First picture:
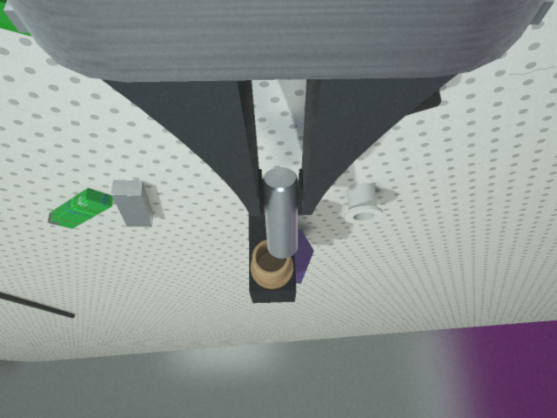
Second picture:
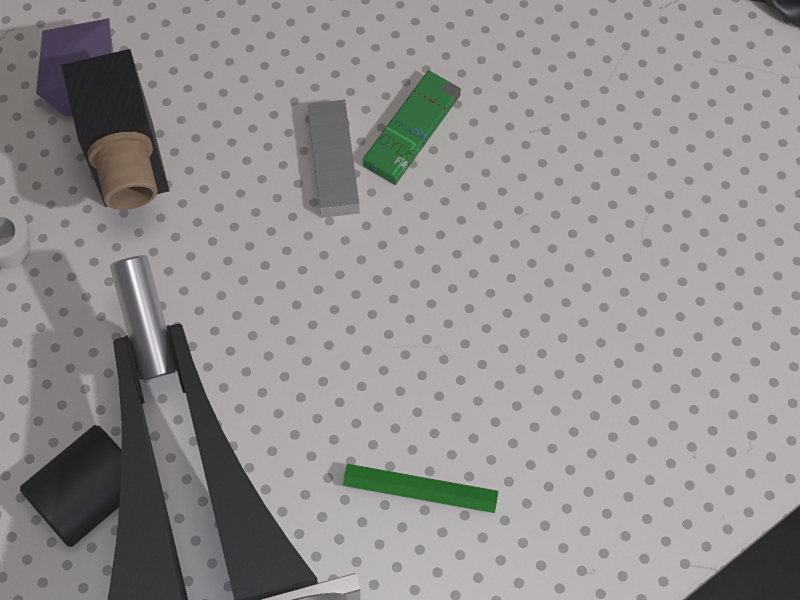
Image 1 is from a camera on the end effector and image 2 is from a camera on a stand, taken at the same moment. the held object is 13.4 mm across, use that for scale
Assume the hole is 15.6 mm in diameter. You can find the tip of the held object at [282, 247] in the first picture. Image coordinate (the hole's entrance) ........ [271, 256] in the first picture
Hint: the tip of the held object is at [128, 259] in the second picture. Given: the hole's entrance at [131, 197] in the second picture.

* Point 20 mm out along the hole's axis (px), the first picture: [270, 243]
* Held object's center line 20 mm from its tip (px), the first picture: [281, 217]
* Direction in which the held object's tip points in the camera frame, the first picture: [0.03, 0.69, 0.72]
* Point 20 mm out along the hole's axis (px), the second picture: [142, 247]
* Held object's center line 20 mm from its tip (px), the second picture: [143, 315]
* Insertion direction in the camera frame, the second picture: [-0.27, -0.89, 0.36]
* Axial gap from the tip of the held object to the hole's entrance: 24.9 mm
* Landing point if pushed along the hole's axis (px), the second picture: [113, 196]
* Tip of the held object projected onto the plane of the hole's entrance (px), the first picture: [282, 263]
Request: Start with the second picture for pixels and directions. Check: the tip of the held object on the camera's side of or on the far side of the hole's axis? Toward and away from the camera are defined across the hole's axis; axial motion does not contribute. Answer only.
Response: Camera's side
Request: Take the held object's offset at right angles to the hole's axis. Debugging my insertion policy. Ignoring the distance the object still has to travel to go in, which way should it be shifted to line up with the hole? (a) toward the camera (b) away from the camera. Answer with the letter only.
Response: b
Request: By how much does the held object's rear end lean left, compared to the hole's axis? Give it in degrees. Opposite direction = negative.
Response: -1.8
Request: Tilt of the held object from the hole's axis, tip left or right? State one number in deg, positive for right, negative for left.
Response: -1.8
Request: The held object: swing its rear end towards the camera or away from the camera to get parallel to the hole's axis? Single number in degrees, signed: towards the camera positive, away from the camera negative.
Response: 20.3
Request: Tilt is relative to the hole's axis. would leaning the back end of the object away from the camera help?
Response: no
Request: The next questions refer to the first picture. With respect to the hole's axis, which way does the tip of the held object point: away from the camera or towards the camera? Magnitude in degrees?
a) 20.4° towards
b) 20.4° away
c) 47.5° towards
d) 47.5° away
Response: a
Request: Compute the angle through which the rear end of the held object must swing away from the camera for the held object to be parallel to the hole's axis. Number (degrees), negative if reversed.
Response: -20.4
